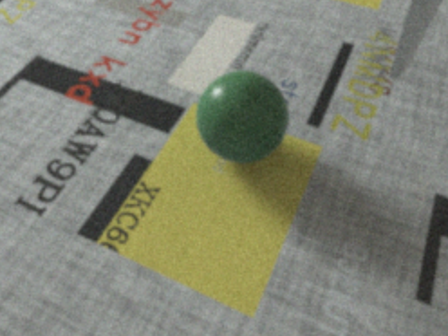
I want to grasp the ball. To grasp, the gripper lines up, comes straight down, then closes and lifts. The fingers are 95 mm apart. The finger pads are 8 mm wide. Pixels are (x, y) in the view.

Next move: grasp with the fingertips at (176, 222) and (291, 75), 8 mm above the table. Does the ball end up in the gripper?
Yes.
